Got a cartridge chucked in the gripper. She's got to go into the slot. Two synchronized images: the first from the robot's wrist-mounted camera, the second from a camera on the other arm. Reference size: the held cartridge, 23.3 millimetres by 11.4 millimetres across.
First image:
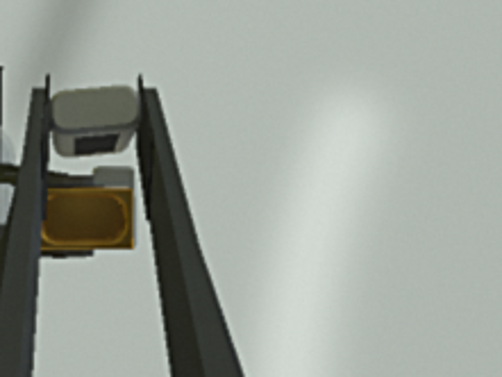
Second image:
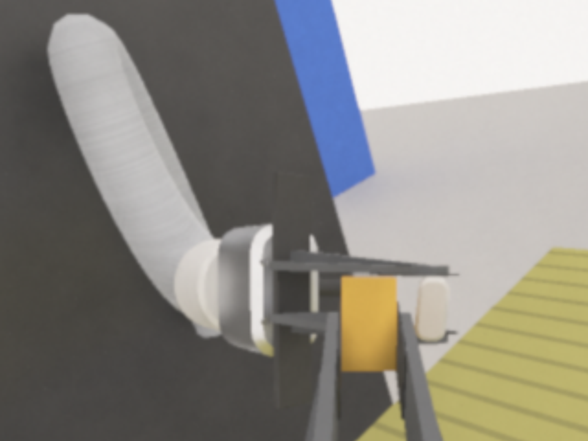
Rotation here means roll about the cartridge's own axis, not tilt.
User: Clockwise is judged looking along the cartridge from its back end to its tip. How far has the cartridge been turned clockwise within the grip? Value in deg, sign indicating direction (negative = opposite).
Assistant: -6
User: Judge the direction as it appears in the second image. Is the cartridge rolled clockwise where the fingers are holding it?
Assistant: Yes
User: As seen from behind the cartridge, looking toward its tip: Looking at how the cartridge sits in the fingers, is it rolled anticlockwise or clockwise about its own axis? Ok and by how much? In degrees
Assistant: 6 degrees anticlockwise
